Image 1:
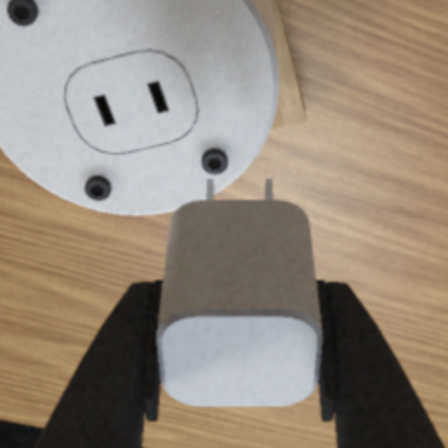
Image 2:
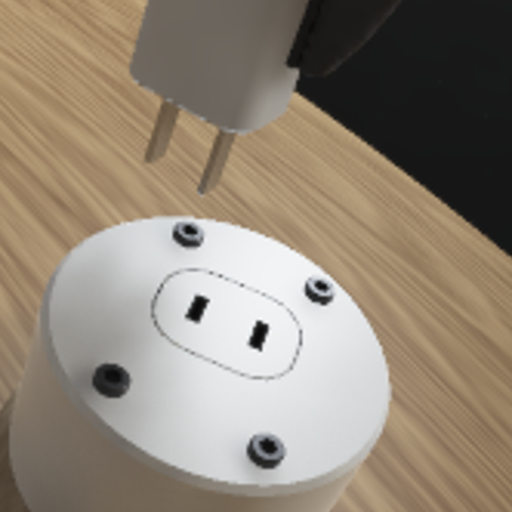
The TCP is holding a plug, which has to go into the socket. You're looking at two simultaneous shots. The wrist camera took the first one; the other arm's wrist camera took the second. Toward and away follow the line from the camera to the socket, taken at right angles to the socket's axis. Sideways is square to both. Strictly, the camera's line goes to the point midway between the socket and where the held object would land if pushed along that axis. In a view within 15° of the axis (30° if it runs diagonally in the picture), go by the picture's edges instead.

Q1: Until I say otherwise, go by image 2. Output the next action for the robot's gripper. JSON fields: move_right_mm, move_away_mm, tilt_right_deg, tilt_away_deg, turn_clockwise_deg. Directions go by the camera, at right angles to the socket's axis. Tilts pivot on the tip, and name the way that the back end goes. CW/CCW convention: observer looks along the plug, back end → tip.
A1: {"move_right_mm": 18.4, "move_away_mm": -21.9, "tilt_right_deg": -2, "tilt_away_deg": -7, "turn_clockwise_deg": -15}

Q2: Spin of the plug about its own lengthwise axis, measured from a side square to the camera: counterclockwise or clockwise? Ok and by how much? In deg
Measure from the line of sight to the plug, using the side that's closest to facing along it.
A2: 21 degrees clockwise
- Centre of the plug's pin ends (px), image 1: (239, 188)
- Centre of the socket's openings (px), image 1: (131, 104)
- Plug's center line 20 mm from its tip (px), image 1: (239, 251)
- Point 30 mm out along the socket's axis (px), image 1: (109, 170)
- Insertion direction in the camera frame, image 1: [0.01, -0.51, 0.86]
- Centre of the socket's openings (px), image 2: (228, 321)
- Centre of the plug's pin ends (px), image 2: (179, 174)
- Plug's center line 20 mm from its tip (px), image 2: (210, 84)
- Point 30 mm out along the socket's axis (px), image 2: (279, 194)
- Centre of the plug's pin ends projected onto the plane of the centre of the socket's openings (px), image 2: (165, 221)
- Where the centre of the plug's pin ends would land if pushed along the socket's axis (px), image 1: (240, 162)

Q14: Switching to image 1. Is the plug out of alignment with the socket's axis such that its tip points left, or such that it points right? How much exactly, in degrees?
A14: 2 degrees left

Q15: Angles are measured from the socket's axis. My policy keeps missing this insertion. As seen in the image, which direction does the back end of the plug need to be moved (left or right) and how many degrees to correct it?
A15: Left, 2 degrees

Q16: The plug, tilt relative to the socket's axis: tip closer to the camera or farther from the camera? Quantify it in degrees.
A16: 7 degrees closer

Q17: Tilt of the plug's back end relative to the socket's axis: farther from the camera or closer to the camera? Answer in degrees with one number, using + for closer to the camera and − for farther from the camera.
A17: -7
